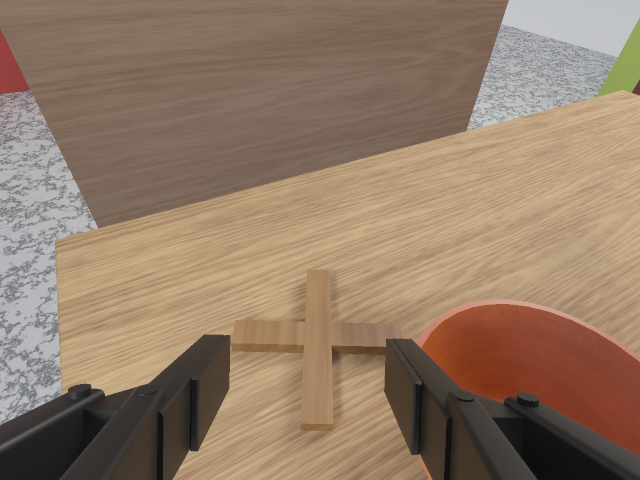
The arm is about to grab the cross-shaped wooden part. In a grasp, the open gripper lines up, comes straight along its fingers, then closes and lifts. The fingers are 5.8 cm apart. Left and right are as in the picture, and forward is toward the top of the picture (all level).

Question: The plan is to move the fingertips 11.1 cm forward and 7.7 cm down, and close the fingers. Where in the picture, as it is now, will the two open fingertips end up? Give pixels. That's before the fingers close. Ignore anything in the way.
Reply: (271, 276) and (349, 278)

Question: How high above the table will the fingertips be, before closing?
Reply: 2.6 cm

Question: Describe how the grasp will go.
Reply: The fingers miss it, and close on air.
